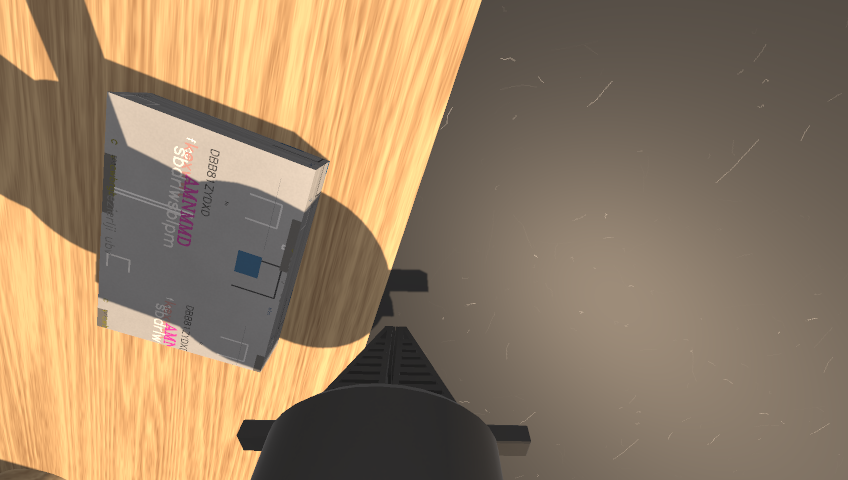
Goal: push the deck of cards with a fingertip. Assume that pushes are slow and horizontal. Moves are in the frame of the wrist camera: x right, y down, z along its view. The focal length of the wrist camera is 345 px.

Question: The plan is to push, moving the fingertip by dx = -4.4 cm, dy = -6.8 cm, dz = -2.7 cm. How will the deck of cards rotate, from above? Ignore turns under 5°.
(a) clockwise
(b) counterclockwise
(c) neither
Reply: b

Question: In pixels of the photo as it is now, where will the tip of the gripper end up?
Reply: (269, 168)

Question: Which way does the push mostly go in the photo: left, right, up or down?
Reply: up

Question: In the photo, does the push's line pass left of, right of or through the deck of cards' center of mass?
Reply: Right of it

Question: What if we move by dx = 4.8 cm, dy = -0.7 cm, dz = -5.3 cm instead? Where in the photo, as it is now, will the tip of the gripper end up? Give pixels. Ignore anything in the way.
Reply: (544, 357)

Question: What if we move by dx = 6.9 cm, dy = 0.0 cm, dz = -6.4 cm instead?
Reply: (642, 399)

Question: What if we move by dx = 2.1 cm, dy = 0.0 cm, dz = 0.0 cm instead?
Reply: (444, 332)

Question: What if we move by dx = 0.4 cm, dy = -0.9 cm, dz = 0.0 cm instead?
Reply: (406, 313)
